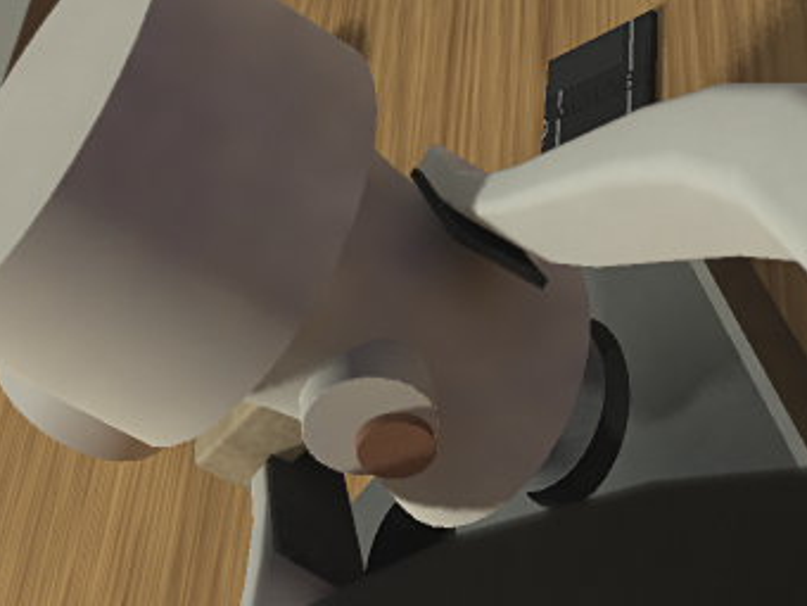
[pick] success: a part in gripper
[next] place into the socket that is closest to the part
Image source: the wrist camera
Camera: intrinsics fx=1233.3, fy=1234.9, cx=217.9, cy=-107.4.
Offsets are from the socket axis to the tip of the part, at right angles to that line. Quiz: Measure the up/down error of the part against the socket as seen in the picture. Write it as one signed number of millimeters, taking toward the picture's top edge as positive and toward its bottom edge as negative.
-0.6 mm
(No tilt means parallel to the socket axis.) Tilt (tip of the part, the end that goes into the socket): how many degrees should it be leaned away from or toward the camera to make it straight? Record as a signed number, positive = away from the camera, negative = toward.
-2°
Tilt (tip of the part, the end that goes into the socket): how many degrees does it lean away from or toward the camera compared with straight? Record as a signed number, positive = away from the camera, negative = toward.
2°
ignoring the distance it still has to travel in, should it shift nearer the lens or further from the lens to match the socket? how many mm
further from the lens, 11.9 mm
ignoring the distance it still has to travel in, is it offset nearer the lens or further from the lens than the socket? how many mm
nearer the lens, 11.9 mm
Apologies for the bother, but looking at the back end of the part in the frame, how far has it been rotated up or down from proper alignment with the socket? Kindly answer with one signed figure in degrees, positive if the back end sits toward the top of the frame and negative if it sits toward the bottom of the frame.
+8°
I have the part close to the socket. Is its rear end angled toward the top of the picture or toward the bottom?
Top
